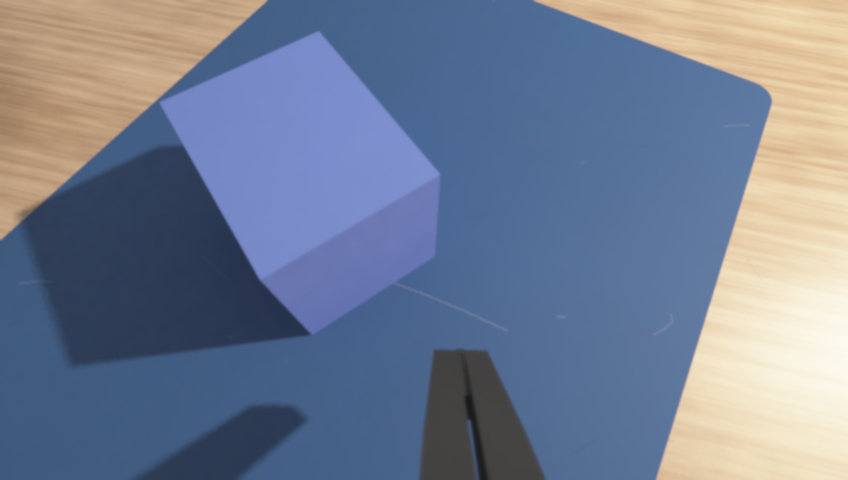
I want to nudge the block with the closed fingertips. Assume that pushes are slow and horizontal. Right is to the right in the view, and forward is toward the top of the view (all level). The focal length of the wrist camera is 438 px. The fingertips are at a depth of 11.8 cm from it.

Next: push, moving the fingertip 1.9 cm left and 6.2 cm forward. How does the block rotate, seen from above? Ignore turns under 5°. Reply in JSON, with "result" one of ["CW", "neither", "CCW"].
{"result": "CCW"}

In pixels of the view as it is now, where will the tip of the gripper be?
(394, 168)

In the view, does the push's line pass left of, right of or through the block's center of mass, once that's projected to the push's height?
Right of it
